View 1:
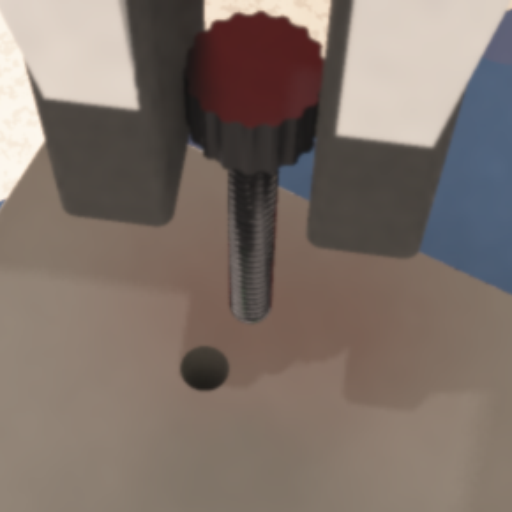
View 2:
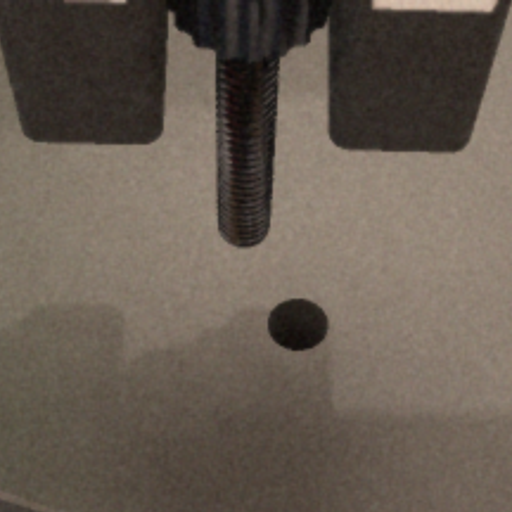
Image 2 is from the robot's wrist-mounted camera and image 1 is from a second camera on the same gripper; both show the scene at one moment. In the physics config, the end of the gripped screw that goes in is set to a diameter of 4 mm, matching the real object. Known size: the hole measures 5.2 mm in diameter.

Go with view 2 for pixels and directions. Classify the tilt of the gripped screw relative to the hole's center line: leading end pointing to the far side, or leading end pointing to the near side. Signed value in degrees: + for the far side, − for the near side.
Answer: 3.6
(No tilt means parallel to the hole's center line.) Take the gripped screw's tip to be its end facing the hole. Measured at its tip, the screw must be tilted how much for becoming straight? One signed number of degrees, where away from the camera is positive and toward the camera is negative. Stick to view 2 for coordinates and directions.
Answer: -3.6°
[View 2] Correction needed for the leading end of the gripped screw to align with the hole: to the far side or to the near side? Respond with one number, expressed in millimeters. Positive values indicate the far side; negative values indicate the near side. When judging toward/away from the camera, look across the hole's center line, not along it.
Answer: 0
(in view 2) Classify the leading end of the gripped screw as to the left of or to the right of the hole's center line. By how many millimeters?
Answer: left, 5 mm
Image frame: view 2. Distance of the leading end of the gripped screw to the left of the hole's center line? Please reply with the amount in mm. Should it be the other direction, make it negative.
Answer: 5
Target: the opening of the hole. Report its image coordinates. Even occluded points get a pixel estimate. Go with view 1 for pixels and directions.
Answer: (204, 368)
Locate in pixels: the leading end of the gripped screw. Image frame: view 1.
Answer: (250, 306)
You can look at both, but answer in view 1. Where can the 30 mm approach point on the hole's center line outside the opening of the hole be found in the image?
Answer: (192, 169)
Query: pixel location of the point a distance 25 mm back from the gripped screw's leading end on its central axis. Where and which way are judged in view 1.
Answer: (255, 73)
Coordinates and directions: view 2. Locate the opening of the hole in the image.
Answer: (297, 324)
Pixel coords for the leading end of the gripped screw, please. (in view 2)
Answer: (243, 226)
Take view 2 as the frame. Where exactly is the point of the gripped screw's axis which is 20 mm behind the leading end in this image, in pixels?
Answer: (248, 11)
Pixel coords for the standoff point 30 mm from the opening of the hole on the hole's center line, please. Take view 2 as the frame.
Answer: (321, 30)
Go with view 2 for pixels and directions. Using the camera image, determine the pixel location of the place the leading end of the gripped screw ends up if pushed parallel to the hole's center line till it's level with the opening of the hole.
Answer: (243, 325)
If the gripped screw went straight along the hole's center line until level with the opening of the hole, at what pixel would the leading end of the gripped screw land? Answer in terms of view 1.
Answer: (248, 372)
